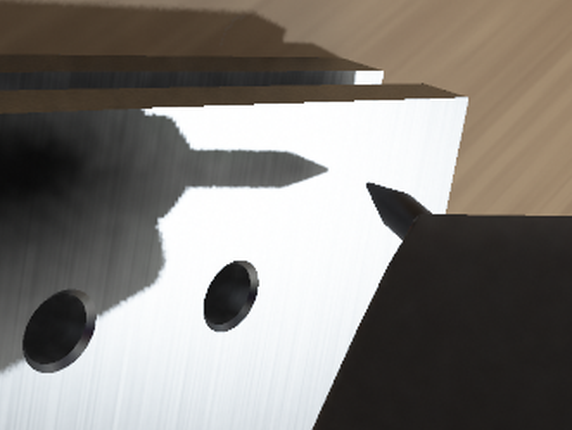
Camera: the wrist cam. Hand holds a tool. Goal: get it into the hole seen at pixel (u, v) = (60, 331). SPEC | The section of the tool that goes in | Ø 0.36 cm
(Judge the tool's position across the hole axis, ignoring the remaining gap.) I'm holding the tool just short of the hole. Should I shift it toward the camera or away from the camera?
I should shift it toward the camera.
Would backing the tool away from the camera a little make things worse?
Yes
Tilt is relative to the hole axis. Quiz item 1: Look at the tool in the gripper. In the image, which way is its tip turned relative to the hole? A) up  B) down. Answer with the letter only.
A
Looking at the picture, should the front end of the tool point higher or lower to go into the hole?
lower
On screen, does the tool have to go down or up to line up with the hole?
Down
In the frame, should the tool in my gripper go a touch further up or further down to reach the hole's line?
down
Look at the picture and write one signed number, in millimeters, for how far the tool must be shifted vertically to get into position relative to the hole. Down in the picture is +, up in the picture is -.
+20.9 mm
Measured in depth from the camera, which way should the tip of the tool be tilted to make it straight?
Toward the camera
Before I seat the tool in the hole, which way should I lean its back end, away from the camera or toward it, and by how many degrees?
Away from the camera, by 13.3 degrees.
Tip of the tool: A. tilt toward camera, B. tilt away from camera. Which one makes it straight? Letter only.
A
